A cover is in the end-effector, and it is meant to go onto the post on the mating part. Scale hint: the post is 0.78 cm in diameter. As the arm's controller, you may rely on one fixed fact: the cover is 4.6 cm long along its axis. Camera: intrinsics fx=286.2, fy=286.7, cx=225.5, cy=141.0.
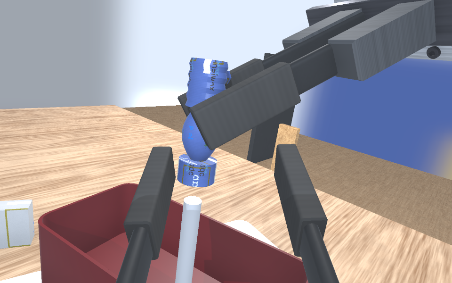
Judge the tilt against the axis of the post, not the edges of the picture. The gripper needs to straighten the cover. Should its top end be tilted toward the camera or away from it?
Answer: toward
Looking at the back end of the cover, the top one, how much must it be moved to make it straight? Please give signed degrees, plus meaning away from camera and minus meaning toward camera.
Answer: -3°
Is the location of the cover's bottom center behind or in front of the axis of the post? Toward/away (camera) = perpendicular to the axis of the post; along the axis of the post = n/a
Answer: In front
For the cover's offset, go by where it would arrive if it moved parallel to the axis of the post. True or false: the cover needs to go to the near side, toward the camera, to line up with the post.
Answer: False
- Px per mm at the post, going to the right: 2.3
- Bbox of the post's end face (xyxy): [183, 196, 201, 205]
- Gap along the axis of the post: 12.9 mm
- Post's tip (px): (192, 200)
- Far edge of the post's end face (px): (193, 196)
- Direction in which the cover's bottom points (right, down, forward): [-0.13, 0.96, 0.23]
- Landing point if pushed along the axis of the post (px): (192, 208)
